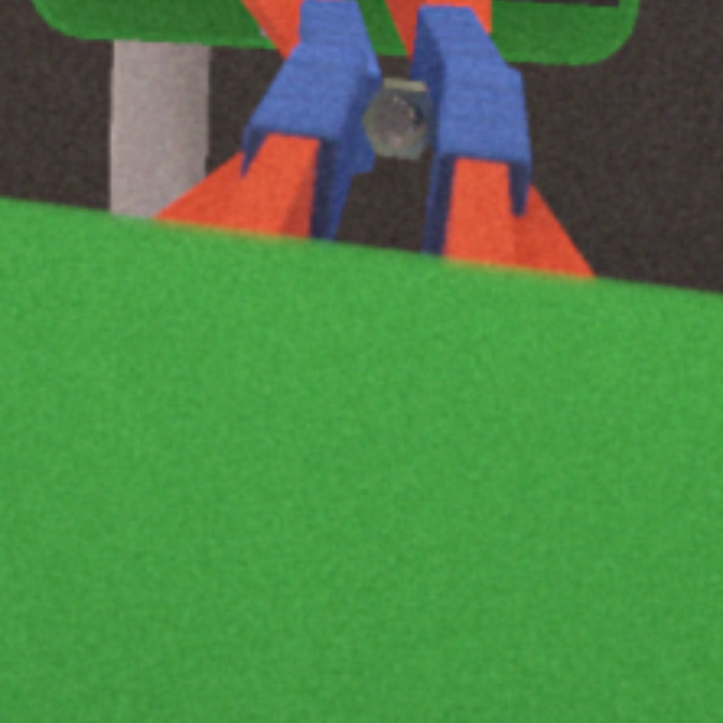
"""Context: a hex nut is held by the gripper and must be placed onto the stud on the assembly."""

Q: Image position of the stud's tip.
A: (394, 119)
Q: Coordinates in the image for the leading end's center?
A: (399, 113)
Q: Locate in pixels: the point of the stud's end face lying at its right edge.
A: (414, 119)
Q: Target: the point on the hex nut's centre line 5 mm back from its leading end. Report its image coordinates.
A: (400, 123)
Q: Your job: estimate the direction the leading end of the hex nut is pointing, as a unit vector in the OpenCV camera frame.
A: [0.01, -0.27, 0.96]
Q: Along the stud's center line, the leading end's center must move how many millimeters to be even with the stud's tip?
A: Unclear when looking along the axis: roughly 0 to 15 mm. A look from the side would help.
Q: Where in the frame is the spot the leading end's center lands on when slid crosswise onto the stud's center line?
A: (392, 117)
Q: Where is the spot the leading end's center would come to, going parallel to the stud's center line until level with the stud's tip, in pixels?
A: (400, 114)
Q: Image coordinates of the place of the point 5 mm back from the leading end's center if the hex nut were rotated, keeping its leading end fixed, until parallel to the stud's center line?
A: (399, 111)
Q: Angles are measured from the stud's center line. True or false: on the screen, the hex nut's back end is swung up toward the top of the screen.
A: False
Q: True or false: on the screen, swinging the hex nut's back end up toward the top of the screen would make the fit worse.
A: False
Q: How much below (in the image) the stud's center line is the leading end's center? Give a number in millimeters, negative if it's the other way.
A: -0.6
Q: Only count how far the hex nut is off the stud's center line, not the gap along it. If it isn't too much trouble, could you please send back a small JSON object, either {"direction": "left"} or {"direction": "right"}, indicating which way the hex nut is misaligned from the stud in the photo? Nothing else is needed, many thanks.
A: {"direction": "right"}
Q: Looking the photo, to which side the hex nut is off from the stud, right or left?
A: Right
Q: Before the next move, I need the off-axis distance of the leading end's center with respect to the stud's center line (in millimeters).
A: 1.2
